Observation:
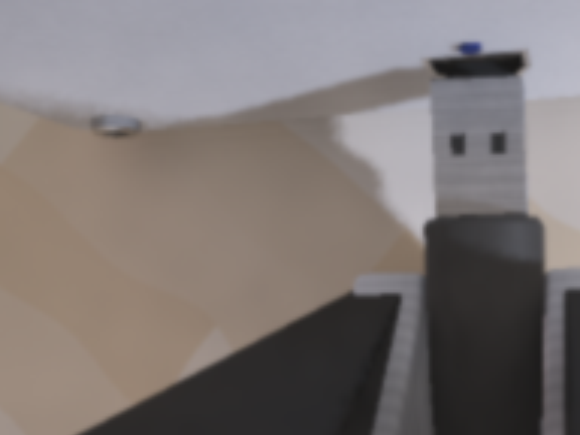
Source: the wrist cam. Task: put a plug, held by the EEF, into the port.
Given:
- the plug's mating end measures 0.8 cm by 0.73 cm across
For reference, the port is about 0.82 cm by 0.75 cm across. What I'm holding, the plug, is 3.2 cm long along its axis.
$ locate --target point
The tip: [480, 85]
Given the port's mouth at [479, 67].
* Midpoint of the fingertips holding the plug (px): [492, 335]
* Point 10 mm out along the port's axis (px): [487, 179]
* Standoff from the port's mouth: 2 mm
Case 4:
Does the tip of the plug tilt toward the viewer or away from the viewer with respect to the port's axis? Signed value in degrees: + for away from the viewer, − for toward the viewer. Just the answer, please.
-2
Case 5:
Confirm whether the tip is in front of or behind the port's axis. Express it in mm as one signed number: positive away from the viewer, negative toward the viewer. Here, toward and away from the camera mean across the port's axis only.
0
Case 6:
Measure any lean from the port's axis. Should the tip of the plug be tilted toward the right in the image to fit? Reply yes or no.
no
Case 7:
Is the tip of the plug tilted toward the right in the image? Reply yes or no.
yes
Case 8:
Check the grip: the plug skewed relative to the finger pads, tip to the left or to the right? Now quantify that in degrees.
0°
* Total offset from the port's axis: 0 mm
